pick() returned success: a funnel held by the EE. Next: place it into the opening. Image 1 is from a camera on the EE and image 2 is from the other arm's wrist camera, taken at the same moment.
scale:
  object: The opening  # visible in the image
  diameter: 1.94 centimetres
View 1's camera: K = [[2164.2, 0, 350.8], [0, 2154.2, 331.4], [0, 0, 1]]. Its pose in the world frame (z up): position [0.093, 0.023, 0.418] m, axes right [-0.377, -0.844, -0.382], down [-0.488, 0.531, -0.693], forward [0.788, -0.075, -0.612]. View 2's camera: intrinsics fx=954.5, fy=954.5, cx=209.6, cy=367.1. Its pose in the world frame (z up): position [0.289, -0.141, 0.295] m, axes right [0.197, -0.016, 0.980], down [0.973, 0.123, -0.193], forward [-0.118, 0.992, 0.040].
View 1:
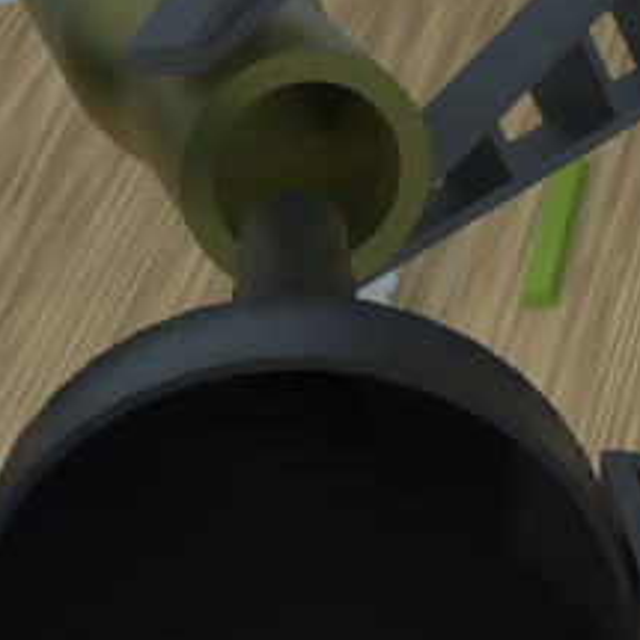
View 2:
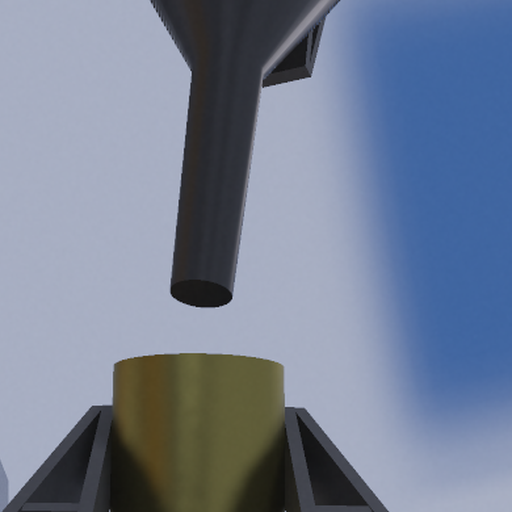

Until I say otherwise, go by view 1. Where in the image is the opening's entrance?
x=307, y=175
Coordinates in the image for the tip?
x=294, y=239
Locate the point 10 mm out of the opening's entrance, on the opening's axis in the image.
x=332, y=205
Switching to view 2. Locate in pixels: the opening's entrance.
x=198, y=368
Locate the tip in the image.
x=201, y=294
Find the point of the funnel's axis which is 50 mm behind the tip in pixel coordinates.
x=231, y=41
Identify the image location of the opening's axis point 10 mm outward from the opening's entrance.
x=199, y=303
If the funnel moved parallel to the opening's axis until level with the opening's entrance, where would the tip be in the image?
x=200, y=373
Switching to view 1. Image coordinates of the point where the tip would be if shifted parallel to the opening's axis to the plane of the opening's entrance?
x=264, y=199
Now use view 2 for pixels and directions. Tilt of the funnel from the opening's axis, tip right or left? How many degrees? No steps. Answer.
left, 5.6 deg
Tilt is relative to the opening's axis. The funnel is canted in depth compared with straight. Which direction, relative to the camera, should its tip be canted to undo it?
Away from the camera
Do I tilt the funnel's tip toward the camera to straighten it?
No.
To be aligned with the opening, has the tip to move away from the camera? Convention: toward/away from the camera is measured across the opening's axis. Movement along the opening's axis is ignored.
no
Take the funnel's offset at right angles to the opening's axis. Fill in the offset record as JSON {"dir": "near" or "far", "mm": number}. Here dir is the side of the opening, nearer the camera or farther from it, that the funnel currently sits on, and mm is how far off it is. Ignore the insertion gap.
{"dir": "far", "mm": 4.9}
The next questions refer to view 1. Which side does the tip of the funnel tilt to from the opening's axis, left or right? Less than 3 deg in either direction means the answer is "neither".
right
